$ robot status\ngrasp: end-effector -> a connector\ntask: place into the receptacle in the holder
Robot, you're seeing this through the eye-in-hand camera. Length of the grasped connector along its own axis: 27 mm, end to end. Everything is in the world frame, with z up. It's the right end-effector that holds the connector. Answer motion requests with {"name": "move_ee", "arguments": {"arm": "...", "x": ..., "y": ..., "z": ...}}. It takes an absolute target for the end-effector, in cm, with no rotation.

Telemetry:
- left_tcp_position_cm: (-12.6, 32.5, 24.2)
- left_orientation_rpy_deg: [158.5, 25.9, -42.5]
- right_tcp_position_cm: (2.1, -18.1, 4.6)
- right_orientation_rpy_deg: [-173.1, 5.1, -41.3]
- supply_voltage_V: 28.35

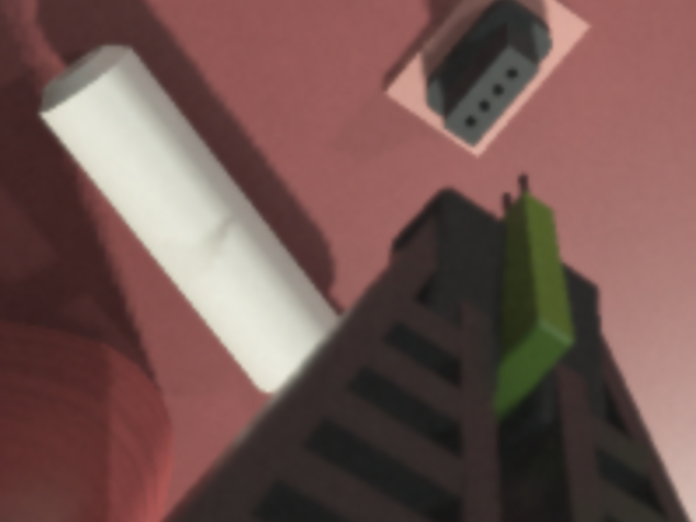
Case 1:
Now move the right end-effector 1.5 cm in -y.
{"name": "move_ee", "arguments": {"arm": "right", "x": 2.1, "y": -19.6, "z": 4.6}}
